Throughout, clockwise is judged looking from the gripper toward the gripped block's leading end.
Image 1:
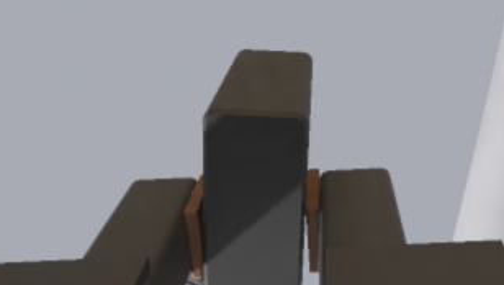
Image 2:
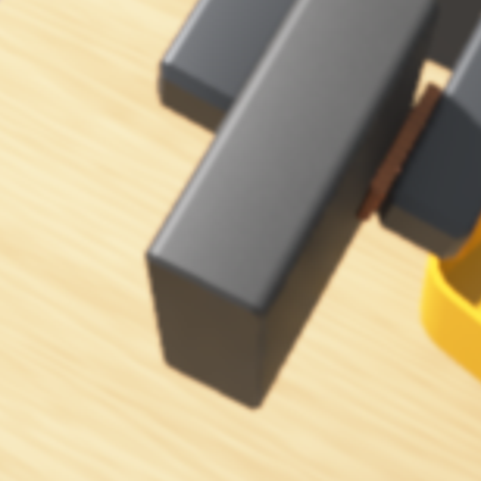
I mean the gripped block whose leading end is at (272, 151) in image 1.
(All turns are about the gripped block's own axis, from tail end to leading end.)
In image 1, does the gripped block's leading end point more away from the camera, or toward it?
away
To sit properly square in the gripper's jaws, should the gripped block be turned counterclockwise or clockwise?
counterclockwise
